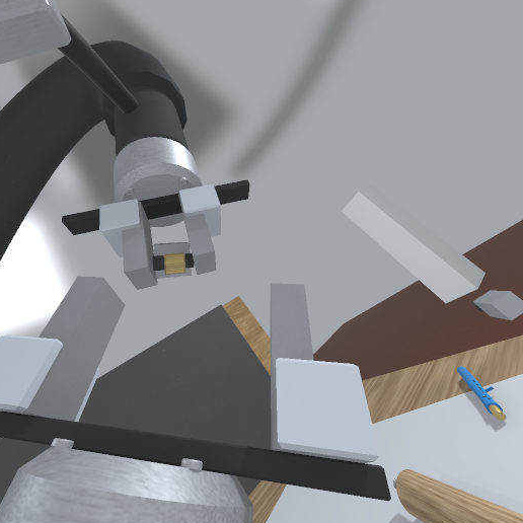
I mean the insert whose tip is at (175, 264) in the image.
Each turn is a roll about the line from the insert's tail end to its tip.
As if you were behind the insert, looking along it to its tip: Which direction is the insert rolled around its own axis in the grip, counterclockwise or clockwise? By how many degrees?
Counterclockwise, 9.7°
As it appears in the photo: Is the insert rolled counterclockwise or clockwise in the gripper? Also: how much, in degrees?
Clockwise, 9.7°
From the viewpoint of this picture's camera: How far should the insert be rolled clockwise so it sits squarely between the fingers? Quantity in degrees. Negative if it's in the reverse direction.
-9.7
